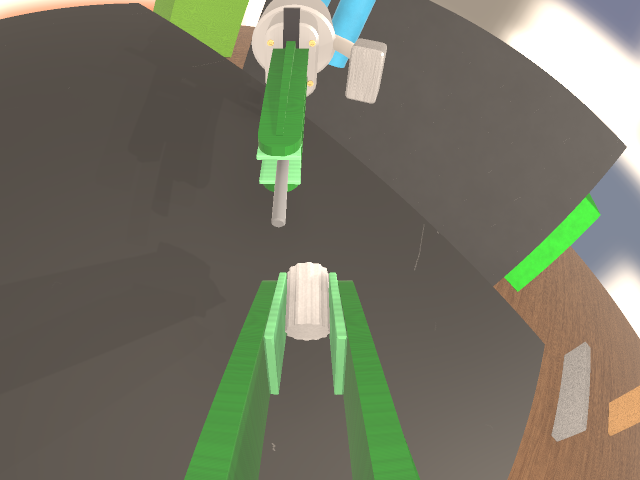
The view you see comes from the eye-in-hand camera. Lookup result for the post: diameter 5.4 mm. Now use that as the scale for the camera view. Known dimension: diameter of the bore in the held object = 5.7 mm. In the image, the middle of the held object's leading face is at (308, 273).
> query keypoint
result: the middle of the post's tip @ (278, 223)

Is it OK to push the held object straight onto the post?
Not yet. Tilt the held object's rear end 4° further from the camera, pivoting on its leading end. Move the held object 11.4 mm to the left and 4.7 mm nearer to the camera. Then push it straight on.
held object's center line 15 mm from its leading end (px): (307, 311)
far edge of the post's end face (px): (278, 227)
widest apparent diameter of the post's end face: 11 px
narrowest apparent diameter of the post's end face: 7 px
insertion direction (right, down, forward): [-0.03, -0.82, 0.58]
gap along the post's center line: 18.5 mm
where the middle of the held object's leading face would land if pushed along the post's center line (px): (307, 232)
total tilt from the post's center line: 4°
